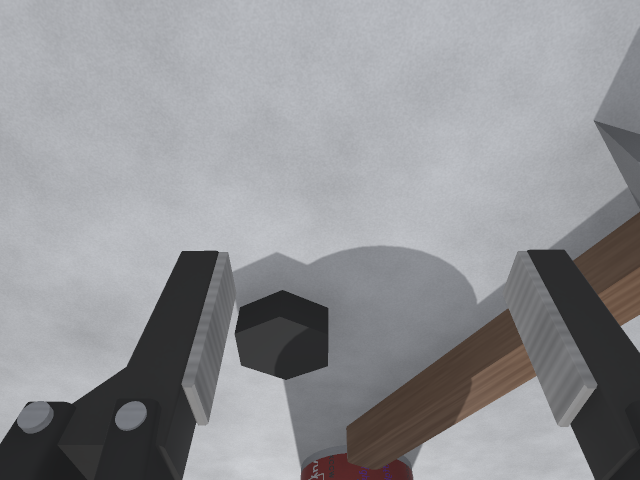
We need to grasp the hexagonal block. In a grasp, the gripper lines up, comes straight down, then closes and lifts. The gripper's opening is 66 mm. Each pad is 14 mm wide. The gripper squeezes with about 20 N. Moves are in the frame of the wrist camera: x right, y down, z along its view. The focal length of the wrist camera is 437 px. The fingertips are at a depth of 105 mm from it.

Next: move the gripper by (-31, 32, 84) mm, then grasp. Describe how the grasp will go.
It's held firmly, and lifts cleanly.

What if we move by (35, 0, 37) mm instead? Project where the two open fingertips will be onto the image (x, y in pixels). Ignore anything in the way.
(361, 264) and (565, 263)

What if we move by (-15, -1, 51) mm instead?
(219, 258) and (404, 258)

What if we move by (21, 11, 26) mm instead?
(319, 301) and (540, 301)
